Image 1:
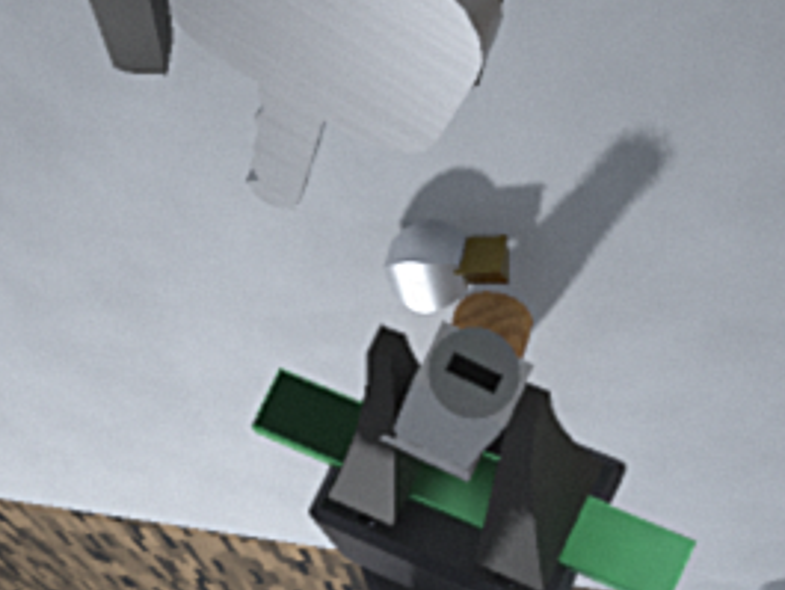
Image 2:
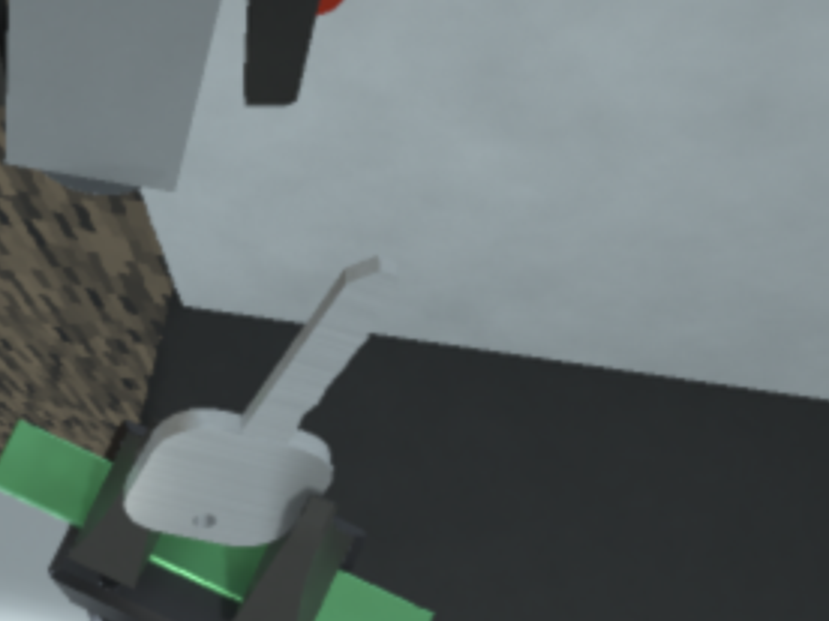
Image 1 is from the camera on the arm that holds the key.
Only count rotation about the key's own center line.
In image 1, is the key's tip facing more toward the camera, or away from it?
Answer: Away

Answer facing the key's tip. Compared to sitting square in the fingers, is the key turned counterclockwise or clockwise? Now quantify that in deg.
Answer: 23° counterclockwise

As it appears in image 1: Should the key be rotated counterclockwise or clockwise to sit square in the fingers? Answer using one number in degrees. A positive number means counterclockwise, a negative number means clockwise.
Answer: 23

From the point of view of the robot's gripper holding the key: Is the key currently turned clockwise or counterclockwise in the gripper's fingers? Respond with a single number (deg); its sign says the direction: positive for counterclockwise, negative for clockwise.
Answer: -23
